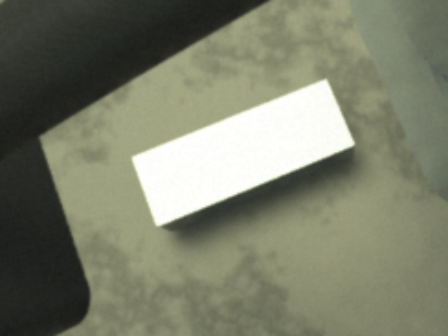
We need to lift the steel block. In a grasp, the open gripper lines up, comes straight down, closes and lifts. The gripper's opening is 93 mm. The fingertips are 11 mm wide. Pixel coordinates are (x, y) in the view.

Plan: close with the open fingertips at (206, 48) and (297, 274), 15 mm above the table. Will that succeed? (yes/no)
yes
